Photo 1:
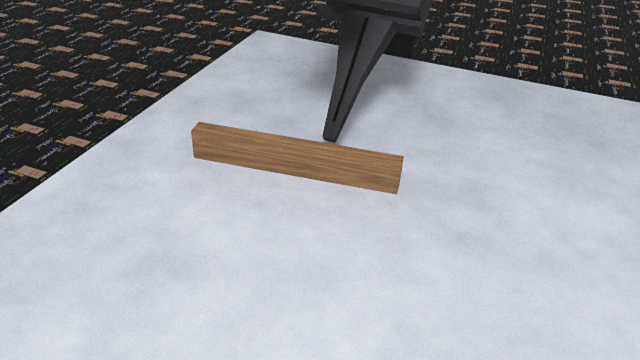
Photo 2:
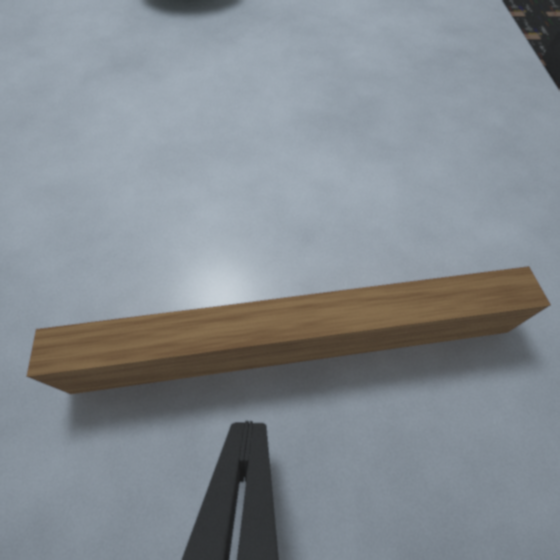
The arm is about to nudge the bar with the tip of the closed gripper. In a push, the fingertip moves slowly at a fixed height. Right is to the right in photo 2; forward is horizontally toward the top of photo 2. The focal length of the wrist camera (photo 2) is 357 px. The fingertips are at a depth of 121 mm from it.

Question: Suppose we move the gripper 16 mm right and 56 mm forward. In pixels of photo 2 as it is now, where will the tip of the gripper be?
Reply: (293, 286)

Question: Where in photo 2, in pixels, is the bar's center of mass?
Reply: (297, 331)

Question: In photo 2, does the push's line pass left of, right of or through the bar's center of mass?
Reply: Left of it

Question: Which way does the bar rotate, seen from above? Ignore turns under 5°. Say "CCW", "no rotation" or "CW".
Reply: CW
